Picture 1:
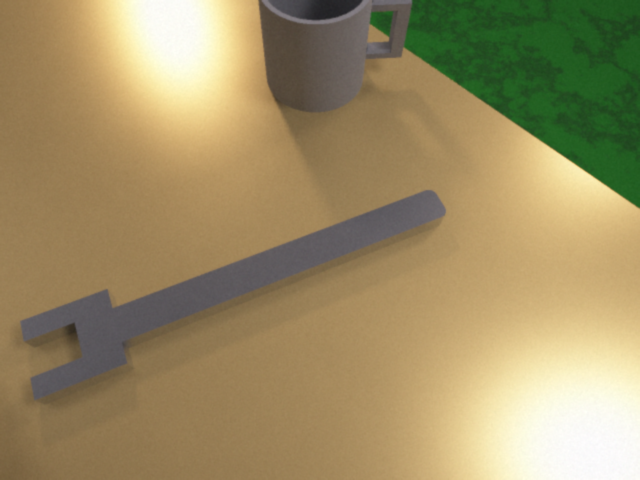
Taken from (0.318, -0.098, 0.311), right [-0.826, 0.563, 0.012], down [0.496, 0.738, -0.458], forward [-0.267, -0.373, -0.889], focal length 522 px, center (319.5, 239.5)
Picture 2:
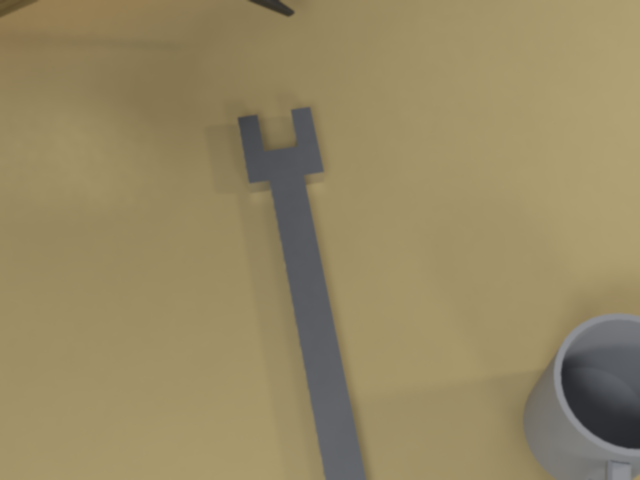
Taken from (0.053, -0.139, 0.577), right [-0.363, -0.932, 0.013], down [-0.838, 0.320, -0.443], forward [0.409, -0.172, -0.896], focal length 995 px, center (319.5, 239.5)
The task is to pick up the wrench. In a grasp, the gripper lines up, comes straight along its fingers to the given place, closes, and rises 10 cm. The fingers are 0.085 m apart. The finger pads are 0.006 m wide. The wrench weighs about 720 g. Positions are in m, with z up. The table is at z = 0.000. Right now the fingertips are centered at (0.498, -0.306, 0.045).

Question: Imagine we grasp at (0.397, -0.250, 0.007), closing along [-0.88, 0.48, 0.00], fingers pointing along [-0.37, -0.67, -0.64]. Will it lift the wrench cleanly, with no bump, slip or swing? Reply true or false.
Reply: false
